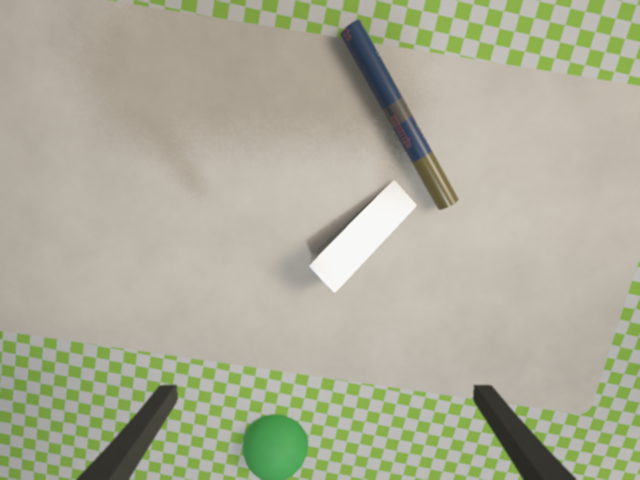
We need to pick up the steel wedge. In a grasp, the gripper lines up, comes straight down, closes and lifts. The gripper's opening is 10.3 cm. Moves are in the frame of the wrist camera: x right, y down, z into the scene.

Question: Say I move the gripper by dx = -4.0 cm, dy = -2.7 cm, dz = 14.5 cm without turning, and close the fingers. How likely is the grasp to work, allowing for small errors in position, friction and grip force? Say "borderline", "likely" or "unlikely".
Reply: unlikely
